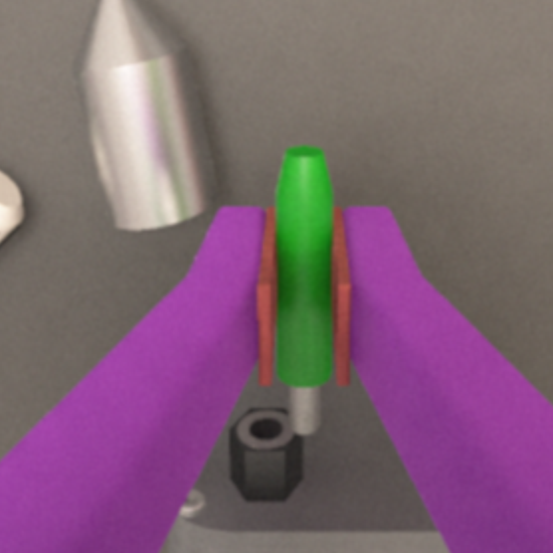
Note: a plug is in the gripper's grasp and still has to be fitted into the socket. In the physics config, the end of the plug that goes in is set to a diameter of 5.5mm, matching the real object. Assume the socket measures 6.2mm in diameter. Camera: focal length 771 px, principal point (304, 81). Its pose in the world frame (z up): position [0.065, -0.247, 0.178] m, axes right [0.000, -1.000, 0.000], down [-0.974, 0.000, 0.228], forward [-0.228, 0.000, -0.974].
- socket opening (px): (266, 429)
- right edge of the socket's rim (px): (283, 428)
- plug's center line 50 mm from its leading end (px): (304, 155)
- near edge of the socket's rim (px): (265, 441)
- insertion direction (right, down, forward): [0.00, 0.97, 0.23]
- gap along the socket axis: 0.001 m
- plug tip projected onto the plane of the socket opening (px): (304, 434)
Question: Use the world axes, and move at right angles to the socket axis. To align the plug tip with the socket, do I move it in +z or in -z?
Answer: -z
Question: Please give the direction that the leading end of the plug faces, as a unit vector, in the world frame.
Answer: [-1.00, 0.00, 0.00]
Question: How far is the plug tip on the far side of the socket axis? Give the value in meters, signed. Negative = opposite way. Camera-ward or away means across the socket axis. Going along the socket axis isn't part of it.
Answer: -0.002
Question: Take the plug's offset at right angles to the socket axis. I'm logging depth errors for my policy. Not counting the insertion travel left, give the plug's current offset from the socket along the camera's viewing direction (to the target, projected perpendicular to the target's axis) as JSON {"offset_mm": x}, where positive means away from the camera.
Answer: {"offset_mm": -2}
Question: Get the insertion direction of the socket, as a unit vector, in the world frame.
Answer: [-1.00, 0.00, 0.00]
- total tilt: 0°
